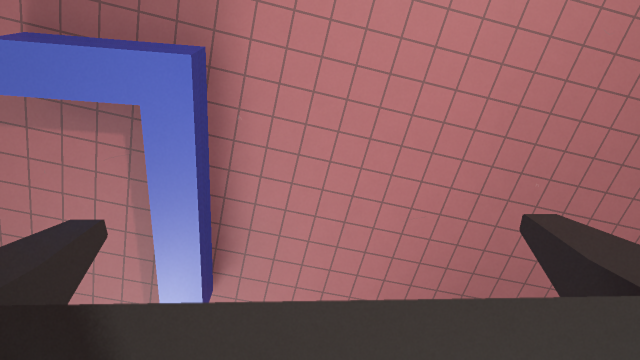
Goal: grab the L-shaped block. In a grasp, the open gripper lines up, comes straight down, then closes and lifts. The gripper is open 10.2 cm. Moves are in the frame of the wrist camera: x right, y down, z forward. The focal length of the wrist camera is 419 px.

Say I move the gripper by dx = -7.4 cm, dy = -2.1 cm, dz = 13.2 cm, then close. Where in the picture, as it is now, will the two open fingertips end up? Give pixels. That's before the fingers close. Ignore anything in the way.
(93, 162) and (276, 160)

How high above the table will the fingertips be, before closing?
1.4 cm

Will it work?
Yes
